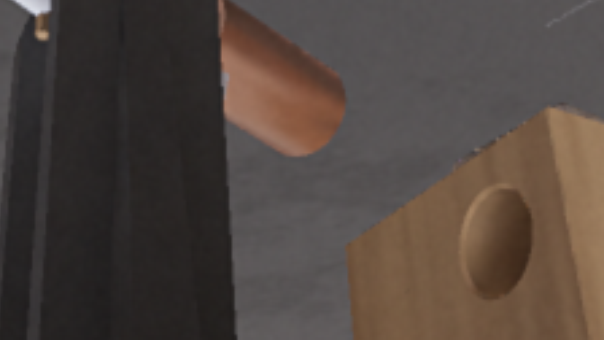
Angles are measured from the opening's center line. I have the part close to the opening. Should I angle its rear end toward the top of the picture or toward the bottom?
Bottom
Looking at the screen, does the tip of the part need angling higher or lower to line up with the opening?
Higher
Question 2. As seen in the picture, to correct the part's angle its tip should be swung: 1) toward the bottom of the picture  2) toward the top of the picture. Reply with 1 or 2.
2
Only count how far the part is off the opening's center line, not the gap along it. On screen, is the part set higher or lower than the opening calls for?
higher
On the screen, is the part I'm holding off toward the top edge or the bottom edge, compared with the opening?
top
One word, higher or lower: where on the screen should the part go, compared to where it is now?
lower
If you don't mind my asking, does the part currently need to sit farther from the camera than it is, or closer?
closer
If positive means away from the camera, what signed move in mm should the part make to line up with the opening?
-2.7 mm
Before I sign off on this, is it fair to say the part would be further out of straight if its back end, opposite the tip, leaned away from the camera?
No
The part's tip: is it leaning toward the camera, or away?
away
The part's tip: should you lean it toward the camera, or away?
toward
